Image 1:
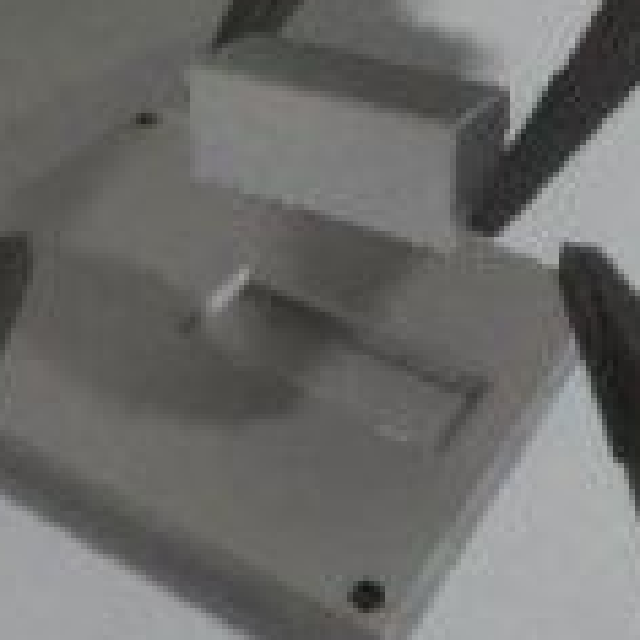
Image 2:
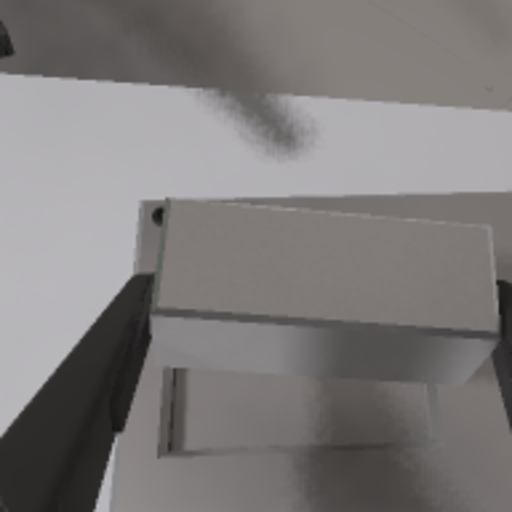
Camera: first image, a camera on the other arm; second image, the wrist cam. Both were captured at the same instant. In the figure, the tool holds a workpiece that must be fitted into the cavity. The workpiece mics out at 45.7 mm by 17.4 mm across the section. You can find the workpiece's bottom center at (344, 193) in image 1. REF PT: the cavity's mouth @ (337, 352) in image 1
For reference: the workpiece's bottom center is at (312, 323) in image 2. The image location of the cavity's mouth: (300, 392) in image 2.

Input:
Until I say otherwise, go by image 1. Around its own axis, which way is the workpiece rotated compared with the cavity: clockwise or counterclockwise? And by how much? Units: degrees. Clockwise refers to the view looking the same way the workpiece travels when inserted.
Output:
3 degrees clockwise

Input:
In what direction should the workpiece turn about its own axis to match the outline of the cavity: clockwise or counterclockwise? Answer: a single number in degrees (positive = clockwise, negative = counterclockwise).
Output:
-3

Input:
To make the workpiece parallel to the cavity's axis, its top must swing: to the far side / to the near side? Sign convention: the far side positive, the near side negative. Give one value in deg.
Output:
-7

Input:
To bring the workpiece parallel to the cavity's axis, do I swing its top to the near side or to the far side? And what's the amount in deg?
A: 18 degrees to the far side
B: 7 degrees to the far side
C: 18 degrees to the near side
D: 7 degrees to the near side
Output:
D

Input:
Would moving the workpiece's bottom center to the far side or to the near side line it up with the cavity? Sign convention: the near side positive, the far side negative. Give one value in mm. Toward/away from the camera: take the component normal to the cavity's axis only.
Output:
2.3

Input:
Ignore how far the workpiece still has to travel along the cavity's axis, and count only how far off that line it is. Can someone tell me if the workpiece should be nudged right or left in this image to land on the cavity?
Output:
It should be nudged right.

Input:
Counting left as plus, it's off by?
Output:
1.4 mm

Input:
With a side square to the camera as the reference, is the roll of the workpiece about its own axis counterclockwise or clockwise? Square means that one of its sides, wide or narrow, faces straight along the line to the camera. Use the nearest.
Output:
clockwise

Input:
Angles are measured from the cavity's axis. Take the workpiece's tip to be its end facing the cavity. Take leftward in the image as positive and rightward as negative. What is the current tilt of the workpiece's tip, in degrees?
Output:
-5°

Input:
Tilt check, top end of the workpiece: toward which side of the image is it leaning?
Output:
Left
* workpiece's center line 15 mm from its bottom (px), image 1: (344, 105)
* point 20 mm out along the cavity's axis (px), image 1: (346, 258)
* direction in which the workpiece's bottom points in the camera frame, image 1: [0.01, 0.91, 0.42]
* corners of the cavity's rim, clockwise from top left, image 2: (173, 349), (422, 341), (433, 438), (166, 448)
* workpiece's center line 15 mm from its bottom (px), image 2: (326, 281)
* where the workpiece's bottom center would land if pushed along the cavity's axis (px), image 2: (312, 399)
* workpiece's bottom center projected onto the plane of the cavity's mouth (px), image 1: (329, 342)
